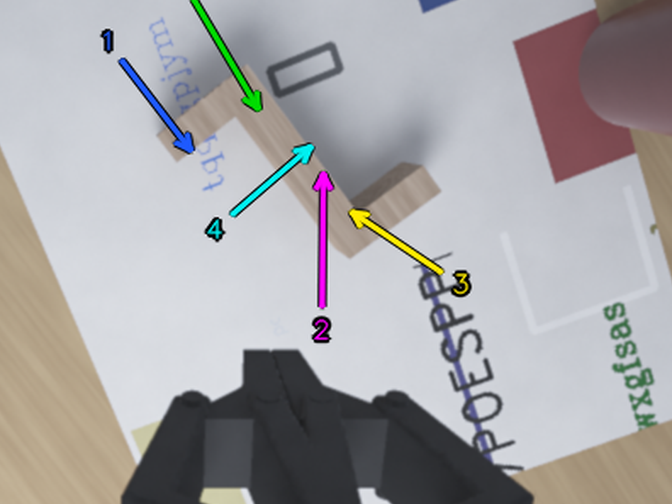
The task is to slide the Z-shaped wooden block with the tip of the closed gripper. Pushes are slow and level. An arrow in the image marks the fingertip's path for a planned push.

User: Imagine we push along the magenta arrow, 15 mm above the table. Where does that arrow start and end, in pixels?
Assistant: From [322, 305] to [323, 174]

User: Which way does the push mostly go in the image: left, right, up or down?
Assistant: up

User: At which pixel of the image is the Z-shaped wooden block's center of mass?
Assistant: [293, 162]

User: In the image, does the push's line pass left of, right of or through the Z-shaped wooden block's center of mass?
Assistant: Right of it

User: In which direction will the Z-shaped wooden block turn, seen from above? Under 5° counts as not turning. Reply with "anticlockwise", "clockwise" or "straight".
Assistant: anticlockwise
